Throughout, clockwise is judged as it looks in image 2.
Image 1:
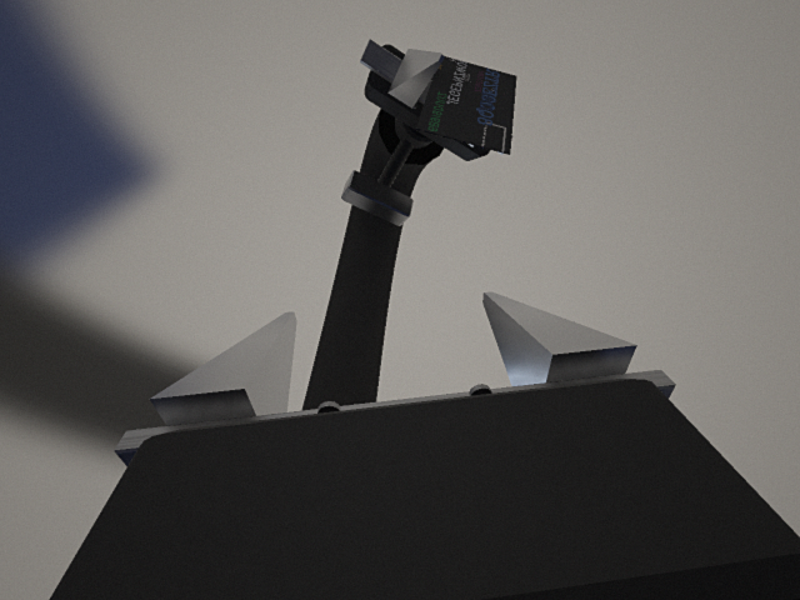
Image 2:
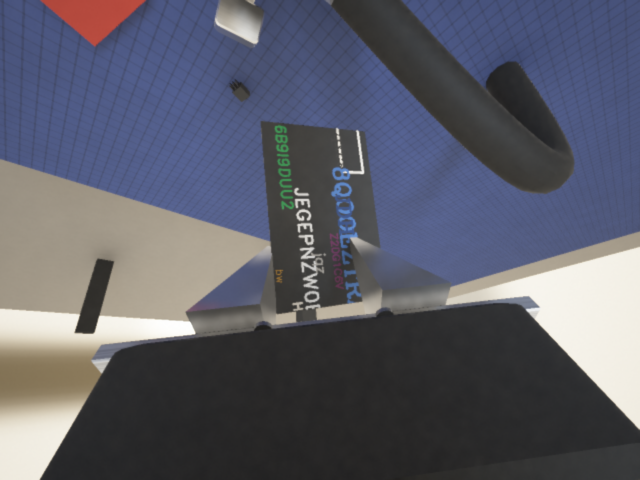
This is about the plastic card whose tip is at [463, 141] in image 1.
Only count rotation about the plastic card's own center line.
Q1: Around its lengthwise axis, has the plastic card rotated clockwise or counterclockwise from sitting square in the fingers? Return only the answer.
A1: Clockwise
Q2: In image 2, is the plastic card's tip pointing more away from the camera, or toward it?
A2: Away
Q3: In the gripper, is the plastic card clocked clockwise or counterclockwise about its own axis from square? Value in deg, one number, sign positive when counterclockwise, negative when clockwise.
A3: -18
